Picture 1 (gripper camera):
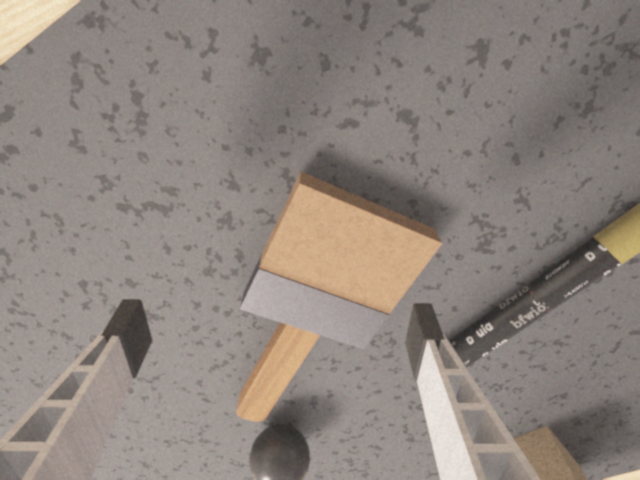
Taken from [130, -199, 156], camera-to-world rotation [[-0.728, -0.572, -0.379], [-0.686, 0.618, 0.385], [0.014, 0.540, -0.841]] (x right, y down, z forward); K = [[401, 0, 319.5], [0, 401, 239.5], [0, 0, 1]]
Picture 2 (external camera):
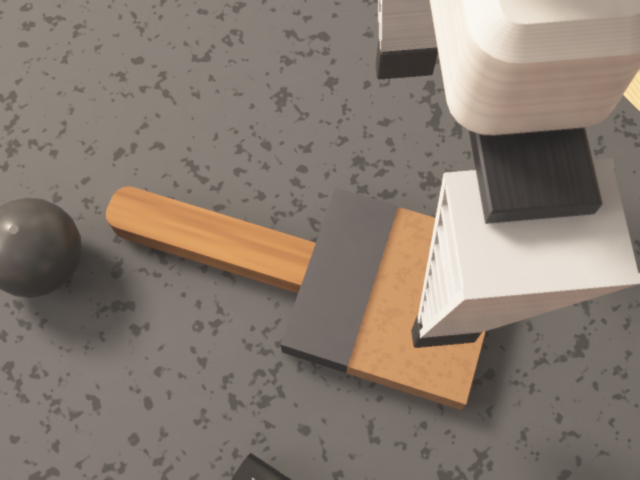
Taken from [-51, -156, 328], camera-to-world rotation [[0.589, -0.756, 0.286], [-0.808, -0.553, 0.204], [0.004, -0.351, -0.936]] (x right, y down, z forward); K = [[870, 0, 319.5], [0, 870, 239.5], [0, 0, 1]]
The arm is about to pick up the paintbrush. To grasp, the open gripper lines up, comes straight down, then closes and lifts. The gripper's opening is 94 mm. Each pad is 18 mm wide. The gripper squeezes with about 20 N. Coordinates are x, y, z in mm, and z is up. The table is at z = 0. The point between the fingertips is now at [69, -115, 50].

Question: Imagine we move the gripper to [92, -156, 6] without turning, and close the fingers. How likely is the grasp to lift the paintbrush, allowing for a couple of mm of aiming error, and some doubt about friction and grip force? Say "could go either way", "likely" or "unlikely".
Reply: unlikely

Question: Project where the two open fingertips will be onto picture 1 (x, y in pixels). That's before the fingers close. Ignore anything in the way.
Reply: [189, 153] and [430, 159]

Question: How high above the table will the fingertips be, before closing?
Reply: 6 mm
